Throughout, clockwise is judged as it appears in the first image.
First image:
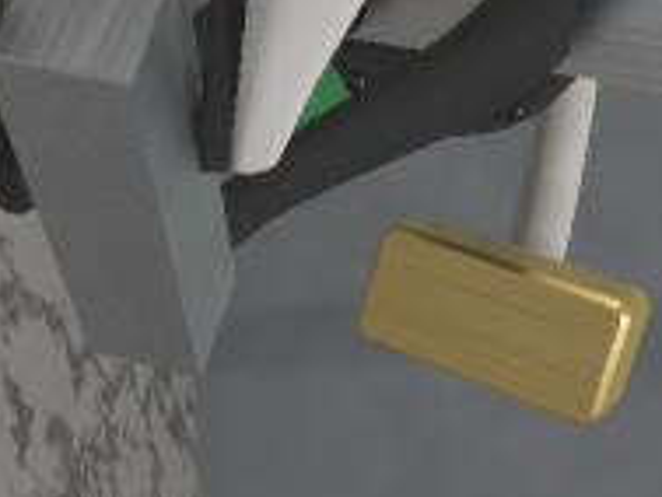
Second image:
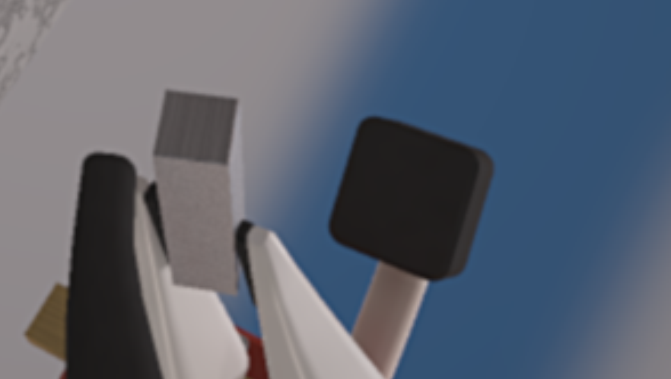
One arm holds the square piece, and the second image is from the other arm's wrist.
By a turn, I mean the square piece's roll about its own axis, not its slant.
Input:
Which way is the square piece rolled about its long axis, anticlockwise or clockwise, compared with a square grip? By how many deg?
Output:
19° clockwise
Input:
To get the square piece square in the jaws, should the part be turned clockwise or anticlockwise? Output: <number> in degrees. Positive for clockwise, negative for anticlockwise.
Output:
-19
